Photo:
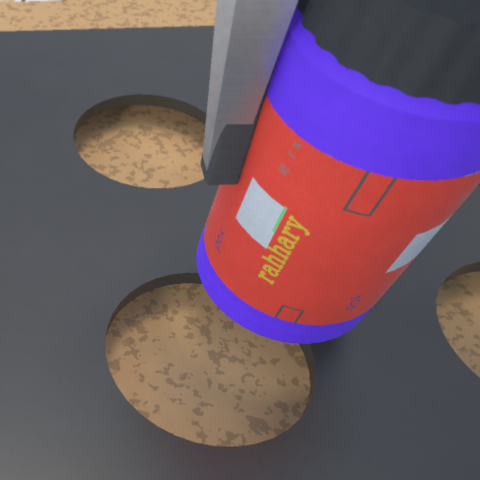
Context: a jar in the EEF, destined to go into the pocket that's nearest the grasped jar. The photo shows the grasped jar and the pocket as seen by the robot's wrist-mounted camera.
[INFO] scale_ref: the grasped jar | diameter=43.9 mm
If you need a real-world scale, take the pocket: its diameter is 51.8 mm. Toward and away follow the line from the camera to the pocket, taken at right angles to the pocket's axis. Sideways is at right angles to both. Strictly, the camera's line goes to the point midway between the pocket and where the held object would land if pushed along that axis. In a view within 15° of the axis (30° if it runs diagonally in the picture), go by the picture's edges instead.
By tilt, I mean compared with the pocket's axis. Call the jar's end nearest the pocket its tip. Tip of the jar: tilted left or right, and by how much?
Left by 4°
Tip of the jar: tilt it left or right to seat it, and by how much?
Right by 4°
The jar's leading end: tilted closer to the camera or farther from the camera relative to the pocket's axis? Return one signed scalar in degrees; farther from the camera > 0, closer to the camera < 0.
6
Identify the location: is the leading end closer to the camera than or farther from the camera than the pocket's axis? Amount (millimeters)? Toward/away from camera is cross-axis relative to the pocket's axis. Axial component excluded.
farther, 25.7 mm
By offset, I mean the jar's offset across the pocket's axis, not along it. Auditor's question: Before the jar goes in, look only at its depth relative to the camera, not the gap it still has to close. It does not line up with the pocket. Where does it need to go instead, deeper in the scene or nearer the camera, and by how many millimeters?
Nearer the camera, 25.7 mm
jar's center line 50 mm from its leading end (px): (366, 124)
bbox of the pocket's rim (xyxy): [105, 273, 316, 446]
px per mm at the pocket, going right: 4.2
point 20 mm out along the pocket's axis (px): (227, 300)
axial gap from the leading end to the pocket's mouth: 8.6 mm
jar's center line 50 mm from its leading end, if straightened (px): (354, 105)
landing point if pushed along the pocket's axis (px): (270, 293)
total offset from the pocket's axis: 27.1 mm
